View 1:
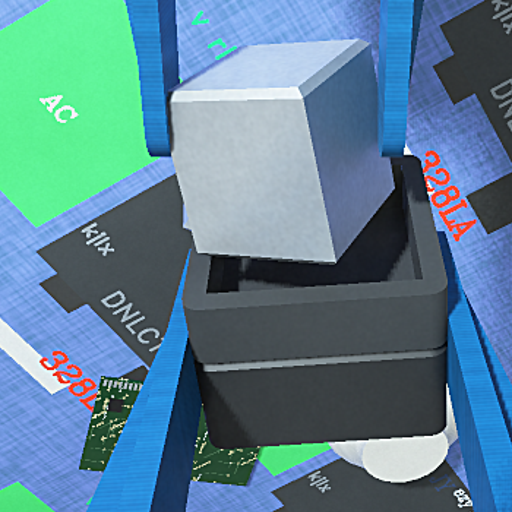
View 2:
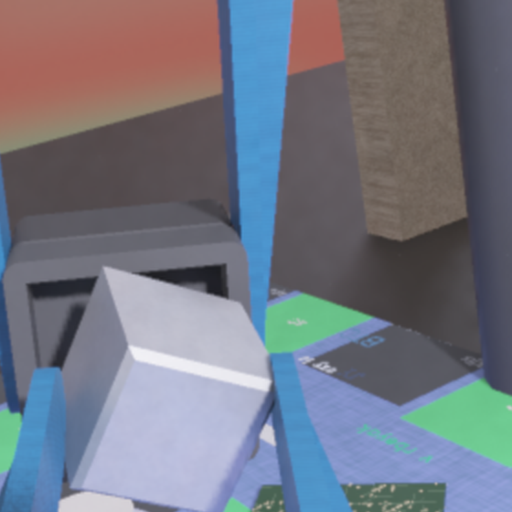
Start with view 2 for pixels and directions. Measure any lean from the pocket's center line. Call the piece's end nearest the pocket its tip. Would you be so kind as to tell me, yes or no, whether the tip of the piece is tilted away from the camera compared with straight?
No
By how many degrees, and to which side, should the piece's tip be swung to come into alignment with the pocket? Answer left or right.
6 degrees, right
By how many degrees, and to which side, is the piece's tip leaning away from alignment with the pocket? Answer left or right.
6 degrees, left
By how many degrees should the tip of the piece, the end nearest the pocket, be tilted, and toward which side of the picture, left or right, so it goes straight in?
6° to the right
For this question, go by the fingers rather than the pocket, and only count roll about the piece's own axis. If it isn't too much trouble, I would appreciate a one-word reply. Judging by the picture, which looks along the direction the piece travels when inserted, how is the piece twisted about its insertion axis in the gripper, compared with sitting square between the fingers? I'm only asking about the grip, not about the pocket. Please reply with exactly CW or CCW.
CW
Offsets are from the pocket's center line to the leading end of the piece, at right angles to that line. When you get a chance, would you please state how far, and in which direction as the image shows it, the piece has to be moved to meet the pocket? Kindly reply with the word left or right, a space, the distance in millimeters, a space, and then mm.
left 2 mm
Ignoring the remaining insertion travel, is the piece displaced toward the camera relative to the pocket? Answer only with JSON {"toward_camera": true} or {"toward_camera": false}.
{"toward_camera": true}
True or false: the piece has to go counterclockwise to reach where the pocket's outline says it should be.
True.
